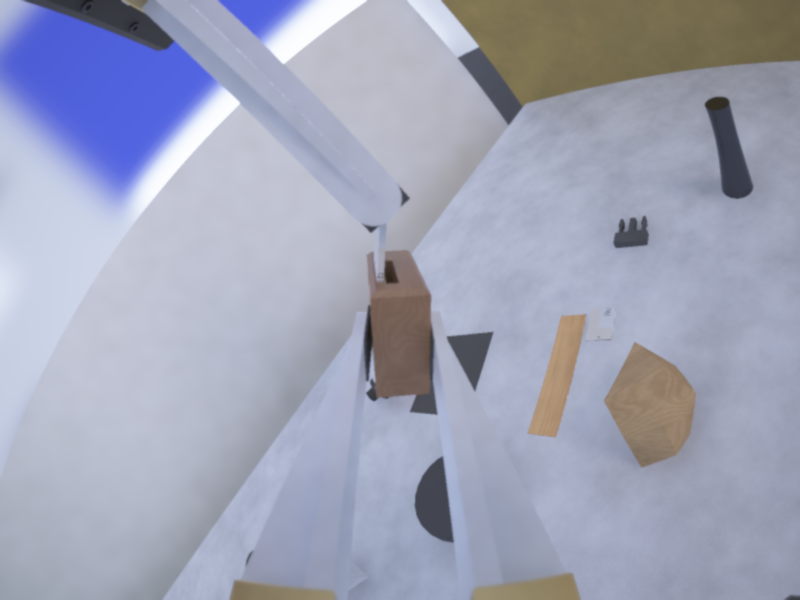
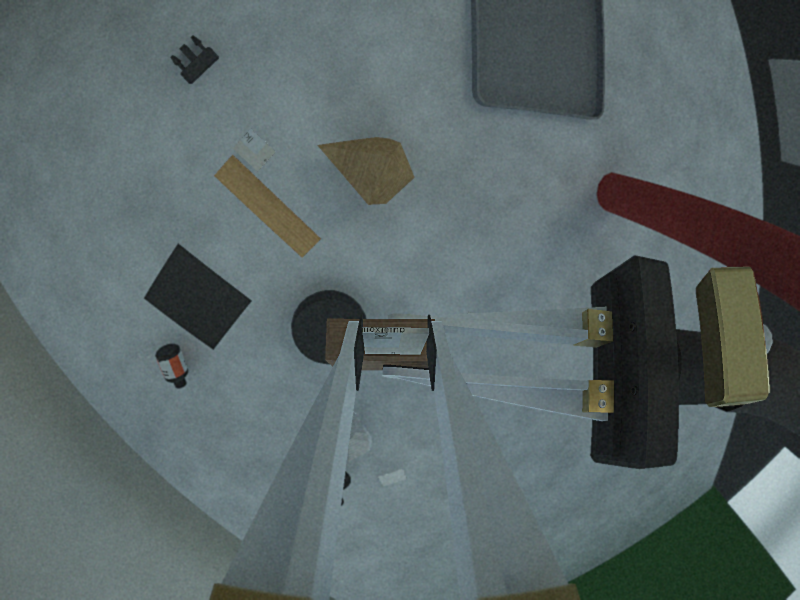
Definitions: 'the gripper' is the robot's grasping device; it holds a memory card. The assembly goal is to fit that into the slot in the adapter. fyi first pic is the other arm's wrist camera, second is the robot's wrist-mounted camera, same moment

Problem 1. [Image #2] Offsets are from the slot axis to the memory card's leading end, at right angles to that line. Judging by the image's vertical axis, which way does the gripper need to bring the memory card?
Up
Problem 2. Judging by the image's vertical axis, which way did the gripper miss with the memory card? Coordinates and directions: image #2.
Down
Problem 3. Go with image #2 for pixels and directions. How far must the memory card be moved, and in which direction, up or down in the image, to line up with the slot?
4.1 mm up
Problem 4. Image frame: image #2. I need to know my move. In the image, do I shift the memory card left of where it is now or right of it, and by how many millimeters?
Left of it, 1.6 mm
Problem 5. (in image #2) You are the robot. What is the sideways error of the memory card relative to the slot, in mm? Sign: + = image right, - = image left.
+1.6 mm
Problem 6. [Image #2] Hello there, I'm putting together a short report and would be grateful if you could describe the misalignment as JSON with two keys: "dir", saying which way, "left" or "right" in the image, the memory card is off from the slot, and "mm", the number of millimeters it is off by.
{"dir": "right", "mm": 1.6}
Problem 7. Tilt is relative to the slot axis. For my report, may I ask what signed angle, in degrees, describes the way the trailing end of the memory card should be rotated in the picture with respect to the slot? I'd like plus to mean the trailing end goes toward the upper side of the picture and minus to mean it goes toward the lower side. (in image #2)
-5°
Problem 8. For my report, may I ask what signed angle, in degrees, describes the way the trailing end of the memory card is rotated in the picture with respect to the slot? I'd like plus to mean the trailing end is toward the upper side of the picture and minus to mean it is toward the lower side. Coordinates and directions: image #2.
+5°
